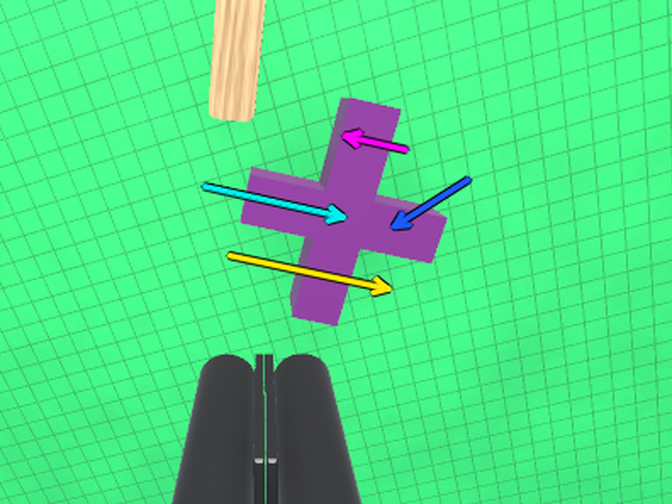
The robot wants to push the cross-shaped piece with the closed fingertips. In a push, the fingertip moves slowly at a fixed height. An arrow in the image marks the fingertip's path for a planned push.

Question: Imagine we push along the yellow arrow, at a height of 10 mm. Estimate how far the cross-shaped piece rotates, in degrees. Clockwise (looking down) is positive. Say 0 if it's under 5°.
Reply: -53
